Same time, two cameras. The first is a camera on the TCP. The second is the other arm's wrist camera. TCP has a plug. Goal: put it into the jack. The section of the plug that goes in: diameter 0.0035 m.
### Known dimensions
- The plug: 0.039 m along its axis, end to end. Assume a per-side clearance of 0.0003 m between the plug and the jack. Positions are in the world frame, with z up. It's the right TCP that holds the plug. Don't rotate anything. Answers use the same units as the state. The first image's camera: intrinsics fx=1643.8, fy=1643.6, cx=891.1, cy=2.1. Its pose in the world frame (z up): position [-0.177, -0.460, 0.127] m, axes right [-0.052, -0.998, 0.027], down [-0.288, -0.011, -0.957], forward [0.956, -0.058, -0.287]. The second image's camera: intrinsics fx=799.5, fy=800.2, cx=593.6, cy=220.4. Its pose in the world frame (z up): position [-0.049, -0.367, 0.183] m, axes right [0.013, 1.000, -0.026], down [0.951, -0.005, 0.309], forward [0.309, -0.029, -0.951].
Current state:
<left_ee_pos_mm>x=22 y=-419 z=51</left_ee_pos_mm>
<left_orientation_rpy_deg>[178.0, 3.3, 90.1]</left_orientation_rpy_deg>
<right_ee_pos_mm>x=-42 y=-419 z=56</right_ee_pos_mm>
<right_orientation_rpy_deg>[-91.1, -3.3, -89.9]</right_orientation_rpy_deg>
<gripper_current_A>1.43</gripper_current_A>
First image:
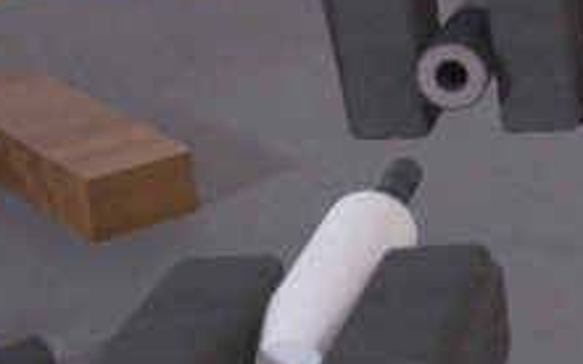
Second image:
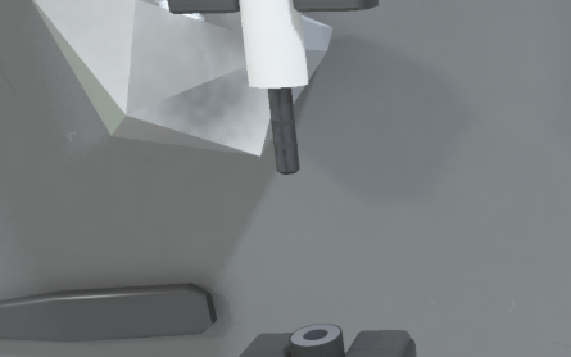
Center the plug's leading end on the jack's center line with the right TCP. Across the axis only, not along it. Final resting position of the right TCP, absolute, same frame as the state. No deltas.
x=-42 y=-418 z=57
